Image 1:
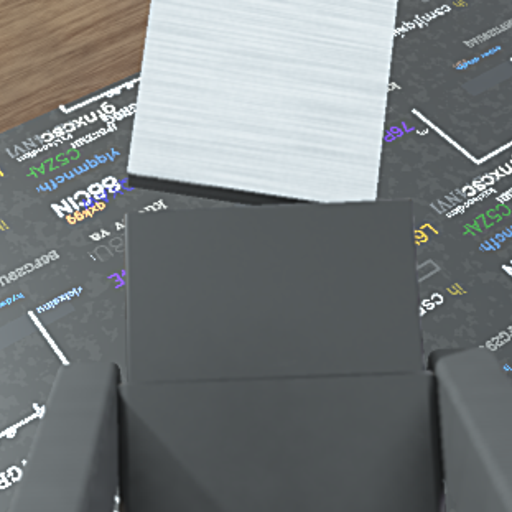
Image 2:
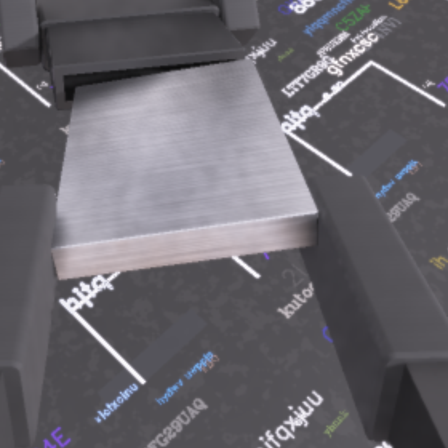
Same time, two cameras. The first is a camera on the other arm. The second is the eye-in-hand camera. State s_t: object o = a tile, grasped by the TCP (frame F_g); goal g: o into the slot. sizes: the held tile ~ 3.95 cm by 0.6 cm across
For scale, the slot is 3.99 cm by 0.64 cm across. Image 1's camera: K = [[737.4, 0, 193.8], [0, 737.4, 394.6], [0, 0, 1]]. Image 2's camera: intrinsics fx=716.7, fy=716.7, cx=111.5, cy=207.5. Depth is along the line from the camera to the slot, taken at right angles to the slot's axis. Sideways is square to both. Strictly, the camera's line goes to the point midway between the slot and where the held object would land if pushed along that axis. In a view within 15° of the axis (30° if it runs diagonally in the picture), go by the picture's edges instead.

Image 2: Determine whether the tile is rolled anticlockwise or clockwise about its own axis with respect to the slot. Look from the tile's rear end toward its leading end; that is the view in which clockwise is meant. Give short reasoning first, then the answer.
Across its leading end, its midline runs from (78, 99) to (252, 70)
Matched to the slot, that would run from (76, 88) to (252, 82)
So it's rolled about 8° anticlockwise
So: Anticlockwise
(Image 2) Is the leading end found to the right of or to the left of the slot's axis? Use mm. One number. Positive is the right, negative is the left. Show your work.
Leading end at (164, 85), slot at (150, 80)
Gap along the axis ≈ 3.3 mm
Pushed straight in, it lands at (161, 79)
Its miss has a component of 9.8 px to the right
Scale that way ≈ 4.41 px/mm
Offset = 9.8 / 4.41 = 2.2 mm
So: 2.2
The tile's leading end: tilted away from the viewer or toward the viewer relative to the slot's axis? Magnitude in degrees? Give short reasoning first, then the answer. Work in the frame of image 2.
Leading end at (164, 85)
50 mm back along its center line: (177, 197)
If it were straight, that would be at (224, 202)
The difference has a component of 22.9 px toward the viewer
At about 4.9 px/mm, that's 22.9 / 4.9 = 4.7 mm
Its rear end leans asin(4.7 / 50) = 5° that way, so its leading end points away from the viewer
So: Away, 5°
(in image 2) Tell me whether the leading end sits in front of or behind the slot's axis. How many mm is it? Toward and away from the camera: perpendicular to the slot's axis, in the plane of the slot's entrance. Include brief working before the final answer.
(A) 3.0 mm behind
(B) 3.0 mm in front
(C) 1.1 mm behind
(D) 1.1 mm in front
Image 2: leading end at (164, 85), slot at (150, 80)
Image 1: leading end at (249, 198), slot at (265, 217)
Let g be the gap along the axis, d the offset away from image 2's camera, and s the offset to the right in image 2
s ≈ 2.2 mm
In image 2 it looks 2.4 mm out along the axis: 0.43 g + 0.9 d - 0.01 s = 2.4
In image 1 it looks 3.1 mm out along the axis: 0.93 g - 0.32 d + 0.16 s = 3.1
Solving: g = 3.3 mm, d = 1.1 mm
So: C
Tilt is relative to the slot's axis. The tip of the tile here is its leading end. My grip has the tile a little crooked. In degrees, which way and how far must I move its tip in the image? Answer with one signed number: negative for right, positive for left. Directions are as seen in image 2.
8°
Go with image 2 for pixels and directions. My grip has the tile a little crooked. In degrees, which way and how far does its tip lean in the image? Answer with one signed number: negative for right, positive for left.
-8°
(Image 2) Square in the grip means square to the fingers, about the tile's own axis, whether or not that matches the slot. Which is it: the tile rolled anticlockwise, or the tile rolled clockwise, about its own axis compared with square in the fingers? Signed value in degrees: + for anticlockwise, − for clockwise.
8
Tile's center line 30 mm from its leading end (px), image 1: (271, 23)
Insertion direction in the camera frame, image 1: [0.03, 0.99, -0.13]
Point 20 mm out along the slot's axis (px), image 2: (169, 117)
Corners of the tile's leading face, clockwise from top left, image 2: (75, 86), (251, 58), (253, 83), (81, 111)
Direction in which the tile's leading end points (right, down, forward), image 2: [0.02, -0.52, 0.85]
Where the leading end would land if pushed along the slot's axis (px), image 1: (249, 218)
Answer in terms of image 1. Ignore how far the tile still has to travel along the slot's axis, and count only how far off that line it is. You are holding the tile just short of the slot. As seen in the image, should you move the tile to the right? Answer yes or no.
Yes
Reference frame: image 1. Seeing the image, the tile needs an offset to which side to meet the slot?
The right
